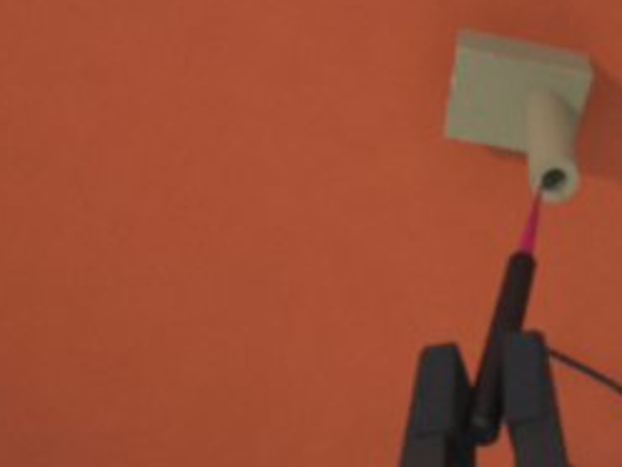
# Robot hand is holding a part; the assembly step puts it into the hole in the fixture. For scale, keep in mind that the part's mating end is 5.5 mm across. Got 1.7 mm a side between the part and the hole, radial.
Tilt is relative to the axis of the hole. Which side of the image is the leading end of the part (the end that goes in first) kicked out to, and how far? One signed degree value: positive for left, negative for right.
-8.7°

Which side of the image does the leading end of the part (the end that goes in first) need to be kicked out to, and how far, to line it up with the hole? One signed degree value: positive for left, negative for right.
8.7°

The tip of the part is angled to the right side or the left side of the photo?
It is angled to the right side.

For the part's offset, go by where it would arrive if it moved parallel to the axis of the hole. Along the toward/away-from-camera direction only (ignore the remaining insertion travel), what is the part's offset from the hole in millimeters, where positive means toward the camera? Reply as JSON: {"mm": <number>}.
{"mm": 1.8}

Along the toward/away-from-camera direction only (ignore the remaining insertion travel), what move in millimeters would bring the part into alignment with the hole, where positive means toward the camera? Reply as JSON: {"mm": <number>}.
{"mm": -1.8}

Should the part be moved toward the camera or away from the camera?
away from the camera

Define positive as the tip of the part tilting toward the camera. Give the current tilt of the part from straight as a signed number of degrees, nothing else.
-6.1

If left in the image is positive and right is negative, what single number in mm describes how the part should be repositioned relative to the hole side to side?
-4.3 mm

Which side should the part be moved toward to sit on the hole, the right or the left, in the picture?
right
